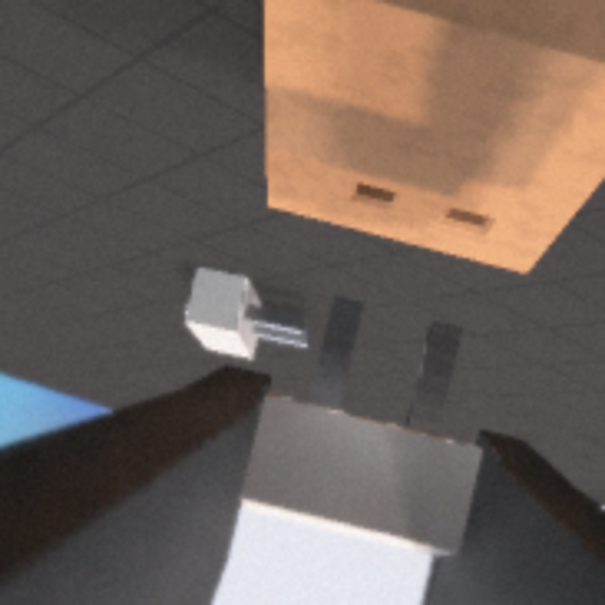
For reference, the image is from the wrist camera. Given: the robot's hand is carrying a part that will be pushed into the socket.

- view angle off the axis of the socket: 68.9 deg
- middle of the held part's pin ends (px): (397, 315)
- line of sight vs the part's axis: 74.5 deg
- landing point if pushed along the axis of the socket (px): (426, 194)
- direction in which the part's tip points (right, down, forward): [0.23, -0.97, 0.09]

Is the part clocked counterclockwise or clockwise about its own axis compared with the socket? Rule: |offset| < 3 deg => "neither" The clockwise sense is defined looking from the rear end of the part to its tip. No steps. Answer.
neither

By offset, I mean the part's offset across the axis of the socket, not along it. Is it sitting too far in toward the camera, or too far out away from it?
Too far in toward the camera

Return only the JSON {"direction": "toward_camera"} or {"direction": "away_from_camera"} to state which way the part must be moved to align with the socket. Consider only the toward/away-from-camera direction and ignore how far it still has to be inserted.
{"direction": "away_from_camera"}
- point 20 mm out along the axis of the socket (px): (383, 362)
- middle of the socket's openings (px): (420, 209)

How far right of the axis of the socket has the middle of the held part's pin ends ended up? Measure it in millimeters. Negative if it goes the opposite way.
0.2
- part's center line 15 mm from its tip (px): (367, 437)
